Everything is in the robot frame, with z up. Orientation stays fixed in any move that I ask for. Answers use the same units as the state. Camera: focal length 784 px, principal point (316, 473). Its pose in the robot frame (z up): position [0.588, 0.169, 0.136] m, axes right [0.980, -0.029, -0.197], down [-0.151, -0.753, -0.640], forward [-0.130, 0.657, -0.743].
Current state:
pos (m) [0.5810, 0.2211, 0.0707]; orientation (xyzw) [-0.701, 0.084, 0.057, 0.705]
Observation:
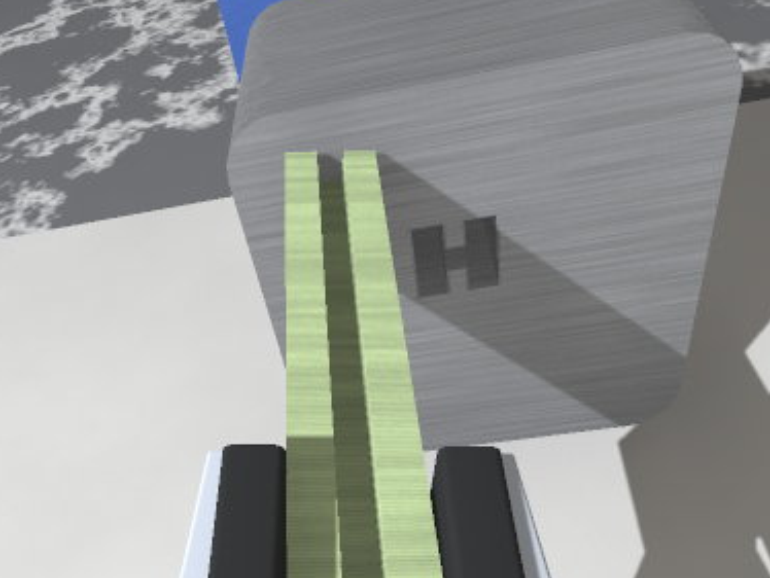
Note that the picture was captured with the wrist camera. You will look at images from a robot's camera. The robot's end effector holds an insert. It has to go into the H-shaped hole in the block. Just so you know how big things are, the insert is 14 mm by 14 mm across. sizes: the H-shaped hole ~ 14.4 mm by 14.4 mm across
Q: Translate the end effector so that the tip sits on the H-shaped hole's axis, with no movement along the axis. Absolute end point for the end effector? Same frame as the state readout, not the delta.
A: [0.6004, 0.2203, 0.0528]
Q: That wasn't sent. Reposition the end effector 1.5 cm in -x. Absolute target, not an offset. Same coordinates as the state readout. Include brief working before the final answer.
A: Now at [0.5810, 0.2211, 0.0707]
Move by [-0.0150, 0.0000, 0.0000]
x: 0.5810 - 0.0150 = 0.5660
y: 0.2211 + 0.0000 = 0.2211
z: 0.0707 + 0.0000 = 0.0707
=> [0.5660, 0.2211, 0.0707]
